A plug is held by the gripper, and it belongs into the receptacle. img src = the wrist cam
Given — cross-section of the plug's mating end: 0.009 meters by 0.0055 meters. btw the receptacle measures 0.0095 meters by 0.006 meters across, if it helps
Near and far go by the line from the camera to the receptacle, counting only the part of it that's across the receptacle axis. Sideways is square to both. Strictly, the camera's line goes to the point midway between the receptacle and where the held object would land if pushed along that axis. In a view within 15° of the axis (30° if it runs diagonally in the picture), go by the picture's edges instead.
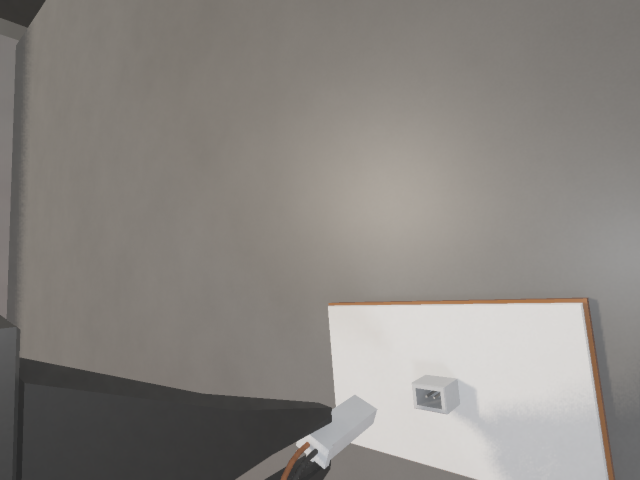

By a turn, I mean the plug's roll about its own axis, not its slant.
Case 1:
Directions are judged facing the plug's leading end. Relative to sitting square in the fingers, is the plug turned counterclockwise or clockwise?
counterclockwise
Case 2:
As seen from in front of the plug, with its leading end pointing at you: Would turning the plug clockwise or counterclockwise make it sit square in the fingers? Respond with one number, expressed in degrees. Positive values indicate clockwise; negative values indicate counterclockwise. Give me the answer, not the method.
+17
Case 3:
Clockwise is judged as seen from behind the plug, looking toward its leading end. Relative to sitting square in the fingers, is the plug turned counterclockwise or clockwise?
clockwise
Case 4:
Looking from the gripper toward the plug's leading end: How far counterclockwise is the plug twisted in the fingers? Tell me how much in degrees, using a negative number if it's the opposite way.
-17
